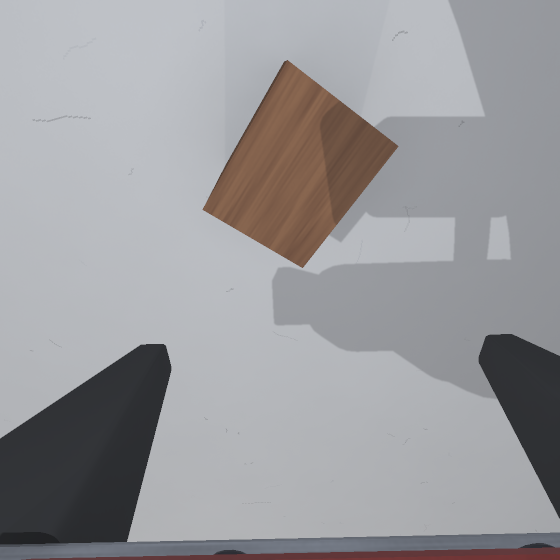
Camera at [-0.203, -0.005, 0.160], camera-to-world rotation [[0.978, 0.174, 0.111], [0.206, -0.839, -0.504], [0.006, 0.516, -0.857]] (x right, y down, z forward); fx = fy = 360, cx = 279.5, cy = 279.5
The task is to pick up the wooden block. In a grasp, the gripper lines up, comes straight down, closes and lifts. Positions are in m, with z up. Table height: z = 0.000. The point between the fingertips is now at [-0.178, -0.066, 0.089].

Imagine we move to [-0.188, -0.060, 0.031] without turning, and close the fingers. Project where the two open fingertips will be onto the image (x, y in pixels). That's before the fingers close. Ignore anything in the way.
[181, 238] and [390, 231]

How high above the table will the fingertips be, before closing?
0.031 m

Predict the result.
It slips out as the fingers close.
